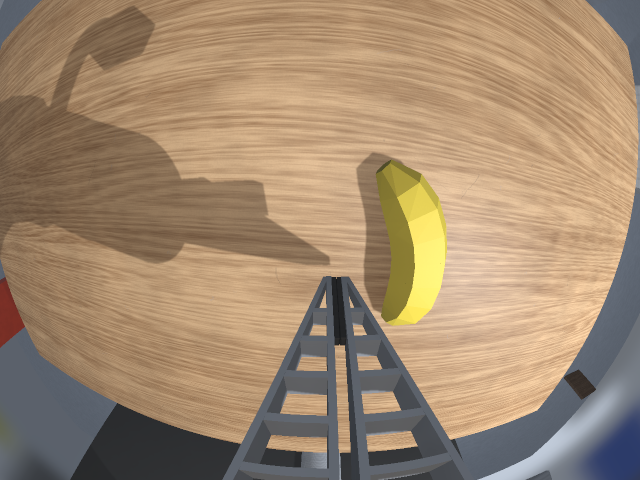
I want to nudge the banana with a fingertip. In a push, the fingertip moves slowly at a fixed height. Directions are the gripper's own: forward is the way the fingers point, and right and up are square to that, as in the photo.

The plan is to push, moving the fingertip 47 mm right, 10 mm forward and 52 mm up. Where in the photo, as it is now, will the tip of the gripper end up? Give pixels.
(437, 176)

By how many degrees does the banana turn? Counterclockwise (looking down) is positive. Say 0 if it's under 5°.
-37

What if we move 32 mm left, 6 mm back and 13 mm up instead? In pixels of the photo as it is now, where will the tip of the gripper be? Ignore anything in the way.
(266, 263)

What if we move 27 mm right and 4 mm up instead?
(390, 273)

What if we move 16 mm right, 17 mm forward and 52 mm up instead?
(371, 167)

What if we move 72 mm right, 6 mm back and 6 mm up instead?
(471, 273)

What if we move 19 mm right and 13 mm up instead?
(377, 258)
